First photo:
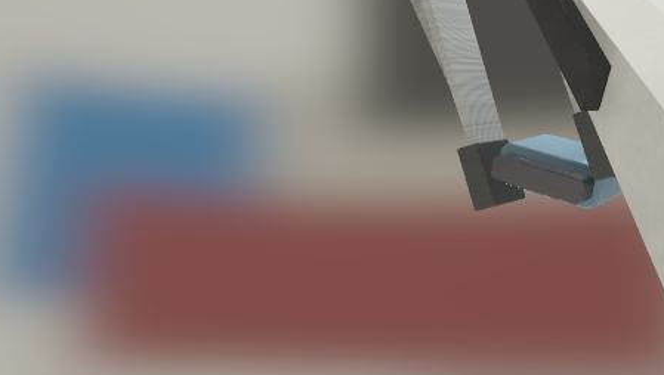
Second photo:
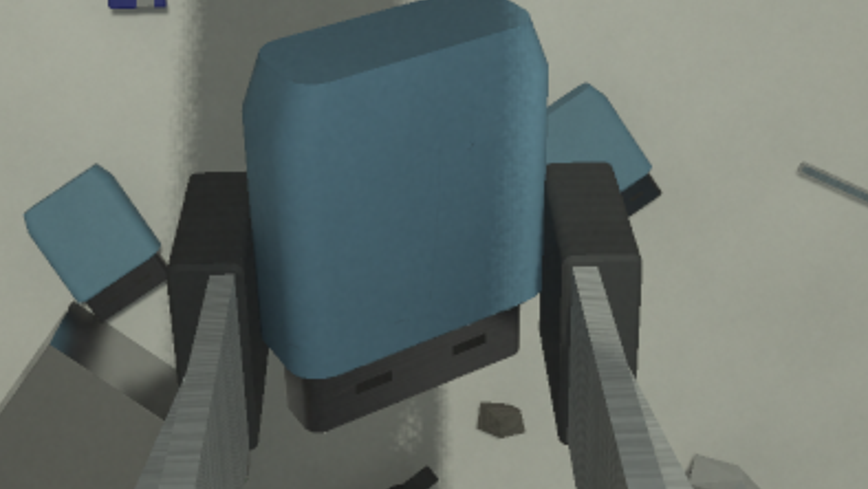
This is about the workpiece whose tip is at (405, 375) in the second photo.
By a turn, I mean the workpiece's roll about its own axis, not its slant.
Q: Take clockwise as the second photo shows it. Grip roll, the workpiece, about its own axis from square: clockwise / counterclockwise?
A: counterclockwise
